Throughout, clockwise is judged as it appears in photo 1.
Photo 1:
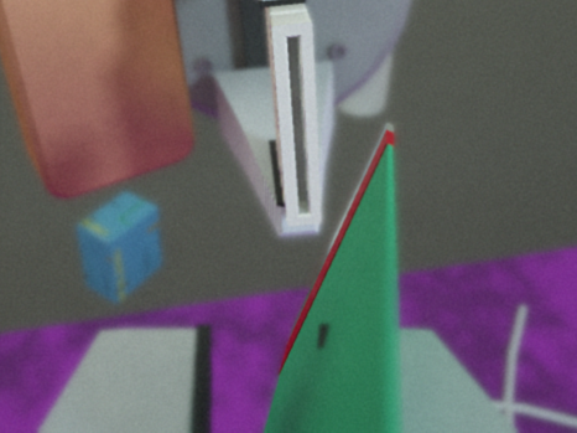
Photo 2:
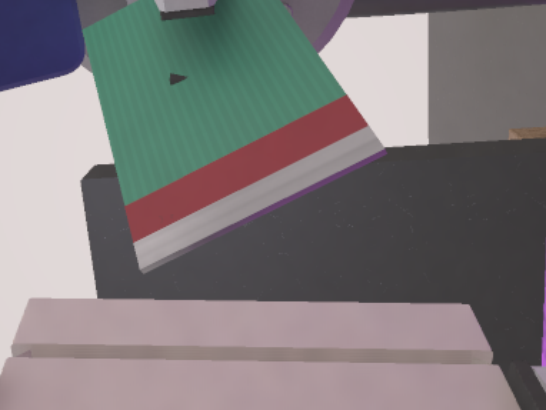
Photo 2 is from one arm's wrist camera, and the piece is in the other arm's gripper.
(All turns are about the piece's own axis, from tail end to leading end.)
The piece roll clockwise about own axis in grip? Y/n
Yes
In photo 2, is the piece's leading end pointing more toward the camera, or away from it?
Toward
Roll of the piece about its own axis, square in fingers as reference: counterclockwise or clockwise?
Clockwise
